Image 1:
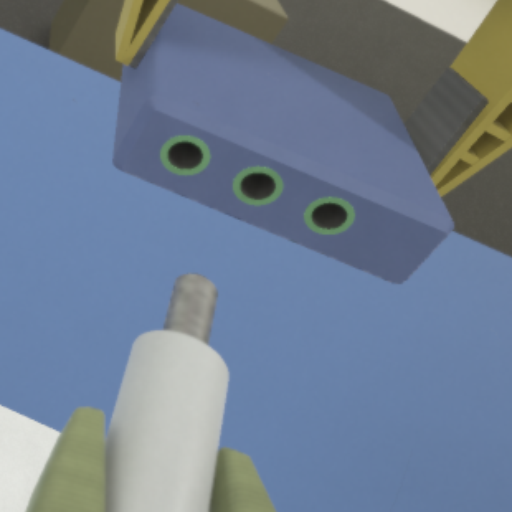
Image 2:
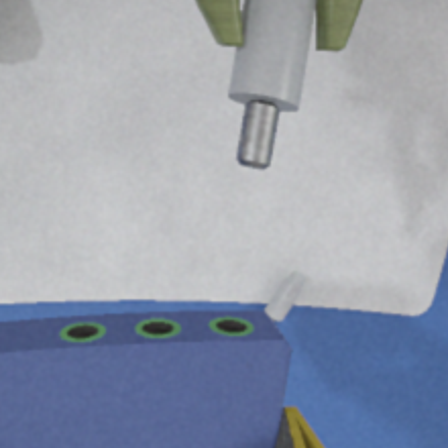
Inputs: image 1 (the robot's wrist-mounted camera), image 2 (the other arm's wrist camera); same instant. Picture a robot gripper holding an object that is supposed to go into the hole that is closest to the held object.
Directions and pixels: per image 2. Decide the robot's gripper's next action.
Tilt the object's rear end 6.7° to the left and 11.3° nearer to the camera, pivoting on its tip. Shift the object 2 mm to the left and 3 mm further from the camera. Then guide it straight in.
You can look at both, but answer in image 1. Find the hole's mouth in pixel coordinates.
(185, 155)
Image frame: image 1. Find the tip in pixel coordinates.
(197, 283)
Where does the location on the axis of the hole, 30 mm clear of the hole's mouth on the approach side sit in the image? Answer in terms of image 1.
(190, 305)
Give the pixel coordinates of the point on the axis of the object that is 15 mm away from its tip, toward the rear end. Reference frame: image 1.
(171, 397)
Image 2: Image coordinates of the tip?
(252, 167)
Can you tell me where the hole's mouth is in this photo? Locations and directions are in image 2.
(231, 326)
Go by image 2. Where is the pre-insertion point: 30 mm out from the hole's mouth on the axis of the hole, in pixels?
(241, 162)
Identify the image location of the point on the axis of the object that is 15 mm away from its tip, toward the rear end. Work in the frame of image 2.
(267, 79)
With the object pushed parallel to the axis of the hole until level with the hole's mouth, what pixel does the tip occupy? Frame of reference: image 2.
(239, 334)
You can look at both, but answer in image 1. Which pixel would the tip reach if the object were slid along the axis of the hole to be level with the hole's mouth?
(190, 138)
